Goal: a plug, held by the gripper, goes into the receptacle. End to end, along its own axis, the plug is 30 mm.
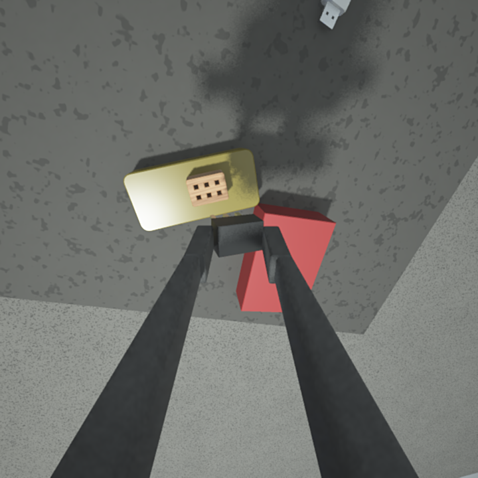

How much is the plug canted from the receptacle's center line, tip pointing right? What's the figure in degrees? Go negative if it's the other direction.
-11

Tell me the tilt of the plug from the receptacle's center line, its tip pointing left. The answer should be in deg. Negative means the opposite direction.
11

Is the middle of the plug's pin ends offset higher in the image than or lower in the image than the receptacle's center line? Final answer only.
Lower

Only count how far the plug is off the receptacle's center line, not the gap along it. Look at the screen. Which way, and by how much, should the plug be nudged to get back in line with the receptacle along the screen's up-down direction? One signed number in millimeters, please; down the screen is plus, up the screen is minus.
-11.9 mm

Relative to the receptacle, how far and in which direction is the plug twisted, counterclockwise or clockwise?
It's twisted 11° clockwise.

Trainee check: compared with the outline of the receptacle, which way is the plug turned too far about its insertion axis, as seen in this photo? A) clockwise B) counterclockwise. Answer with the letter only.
A
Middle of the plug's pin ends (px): [224, 221]
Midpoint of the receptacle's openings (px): [208, 190]
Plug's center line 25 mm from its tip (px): [238, 236]
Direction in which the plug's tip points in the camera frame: [-0.35, -0.38, 0.86]
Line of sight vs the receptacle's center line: 12°
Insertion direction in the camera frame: [-0.17, -0.41, 0.90]

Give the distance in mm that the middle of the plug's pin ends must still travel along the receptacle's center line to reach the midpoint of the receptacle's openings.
Hard to tell when looking along the axis: probably 33 to 52 mm. A side view would settle it.
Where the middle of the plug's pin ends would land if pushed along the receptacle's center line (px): [218, 204]
